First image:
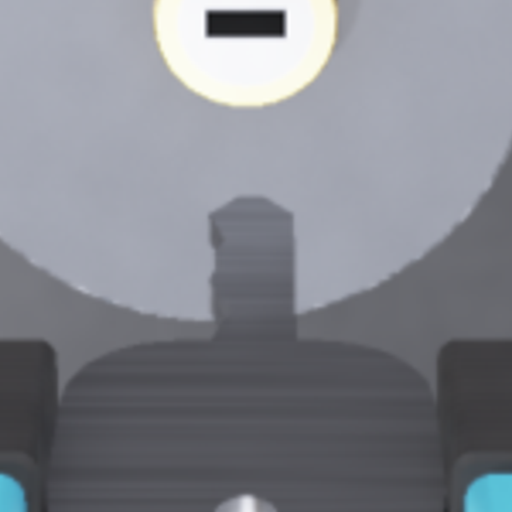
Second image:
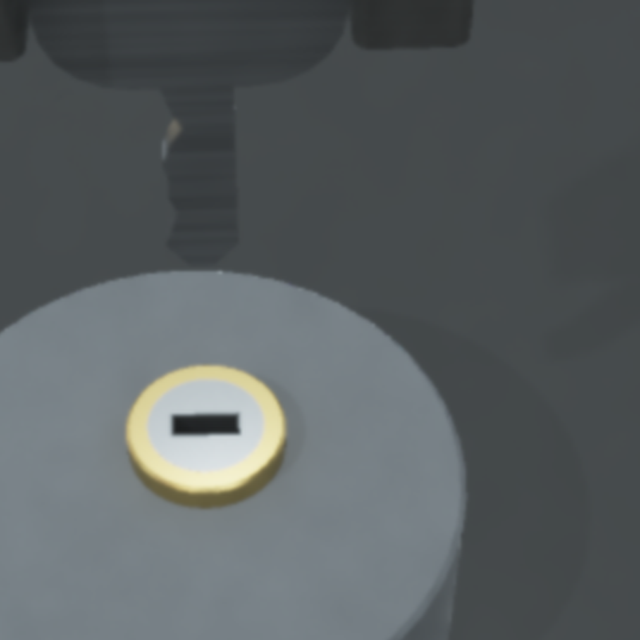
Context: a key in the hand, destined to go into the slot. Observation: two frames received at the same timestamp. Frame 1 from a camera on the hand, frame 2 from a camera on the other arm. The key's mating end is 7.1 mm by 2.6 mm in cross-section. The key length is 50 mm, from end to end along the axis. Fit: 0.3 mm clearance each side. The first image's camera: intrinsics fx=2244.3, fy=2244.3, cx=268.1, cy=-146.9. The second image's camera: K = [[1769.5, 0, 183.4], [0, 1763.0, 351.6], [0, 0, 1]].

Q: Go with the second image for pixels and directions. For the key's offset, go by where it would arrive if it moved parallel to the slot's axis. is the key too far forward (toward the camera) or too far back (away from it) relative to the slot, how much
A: too far forward, 3.3 mm
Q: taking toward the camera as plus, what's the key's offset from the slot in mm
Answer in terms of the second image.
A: +3.3 mm
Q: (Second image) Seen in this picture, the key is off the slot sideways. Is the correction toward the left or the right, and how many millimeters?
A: Toward the left, 0.7 mm
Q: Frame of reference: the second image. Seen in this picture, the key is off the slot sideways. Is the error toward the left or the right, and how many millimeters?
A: Toward the right, 0.7 mm
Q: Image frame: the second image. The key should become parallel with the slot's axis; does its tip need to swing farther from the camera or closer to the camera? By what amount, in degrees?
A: 0°
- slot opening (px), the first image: x=245, y=24
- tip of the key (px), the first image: x=250, y=210
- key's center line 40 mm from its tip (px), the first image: x=246, y=498
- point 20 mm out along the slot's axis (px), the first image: x=242, y=116
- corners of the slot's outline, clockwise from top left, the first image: x=205, y=8, x=286, y=8, x=286, y=39, x=205, y=39
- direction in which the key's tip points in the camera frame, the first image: [0.00, -0.33, 0.94]
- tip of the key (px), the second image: x=202, y=256
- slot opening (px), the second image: x=205, y=424
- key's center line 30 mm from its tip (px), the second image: x=189, y=12
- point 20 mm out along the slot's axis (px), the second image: x=198, y=306
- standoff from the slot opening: 31.1 mm
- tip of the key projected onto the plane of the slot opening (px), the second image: x=213, y=448
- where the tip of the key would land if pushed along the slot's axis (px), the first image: x=254, y=55
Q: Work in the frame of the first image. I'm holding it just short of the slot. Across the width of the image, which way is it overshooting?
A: To the right.
